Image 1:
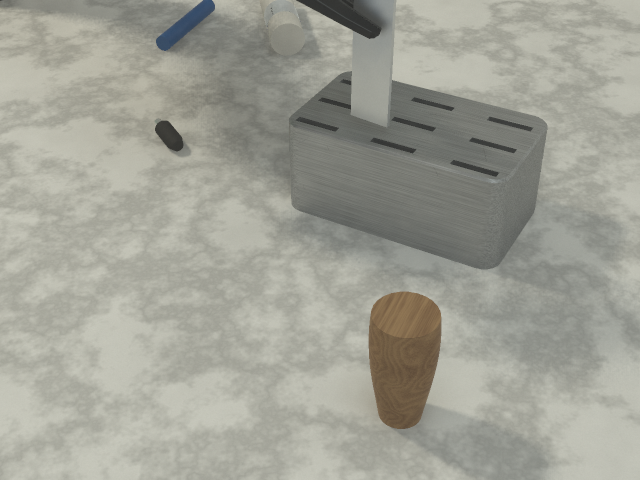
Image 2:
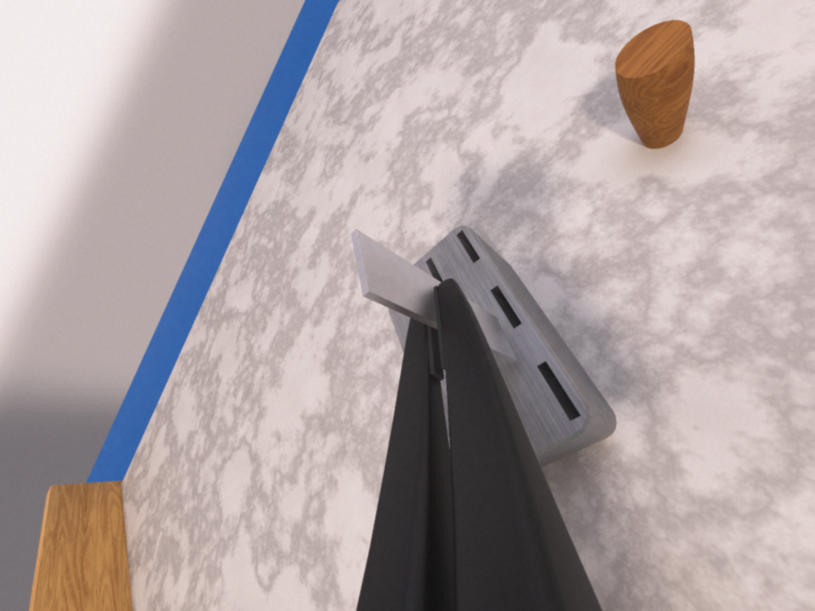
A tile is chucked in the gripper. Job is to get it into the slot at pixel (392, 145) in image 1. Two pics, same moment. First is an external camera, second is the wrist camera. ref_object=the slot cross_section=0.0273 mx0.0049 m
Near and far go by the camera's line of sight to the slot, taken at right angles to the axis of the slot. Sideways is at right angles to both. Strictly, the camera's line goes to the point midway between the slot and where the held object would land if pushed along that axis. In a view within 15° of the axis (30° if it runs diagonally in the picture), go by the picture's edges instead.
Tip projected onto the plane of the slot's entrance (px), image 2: (510, 342)
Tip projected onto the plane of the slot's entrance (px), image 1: (369, 131)
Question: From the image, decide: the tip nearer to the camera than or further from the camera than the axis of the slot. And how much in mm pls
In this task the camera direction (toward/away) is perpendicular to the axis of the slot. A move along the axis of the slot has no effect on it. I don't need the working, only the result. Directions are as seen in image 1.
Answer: Further, 15.1 mm
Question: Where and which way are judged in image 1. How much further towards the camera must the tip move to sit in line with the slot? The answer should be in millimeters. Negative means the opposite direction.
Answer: 15.1
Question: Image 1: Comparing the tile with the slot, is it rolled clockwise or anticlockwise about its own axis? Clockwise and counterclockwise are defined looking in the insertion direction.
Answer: Clockwise
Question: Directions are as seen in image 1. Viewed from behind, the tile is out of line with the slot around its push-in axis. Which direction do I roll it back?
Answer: Counterclockwise
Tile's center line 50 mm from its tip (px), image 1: (373, 41)
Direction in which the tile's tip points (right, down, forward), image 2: [0.64, 0.31, 0.70]
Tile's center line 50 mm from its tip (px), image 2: (449, 309)
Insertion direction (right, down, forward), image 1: [0.01, 0.80, 0.60]
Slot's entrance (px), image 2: (505, 306)
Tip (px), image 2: (504, 339)
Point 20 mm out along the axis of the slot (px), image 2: (488, 294)
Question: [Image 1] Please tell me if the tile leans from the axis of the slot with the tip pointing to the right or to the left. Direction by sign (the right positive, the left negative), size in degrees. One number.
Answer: -0.7
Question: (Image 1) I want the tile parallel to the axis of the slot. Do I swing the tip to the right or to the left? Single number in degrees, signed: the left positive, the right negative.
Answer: -0.7
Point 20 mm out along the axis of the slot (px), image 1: (394, 114)
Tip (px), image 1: (369, 120)
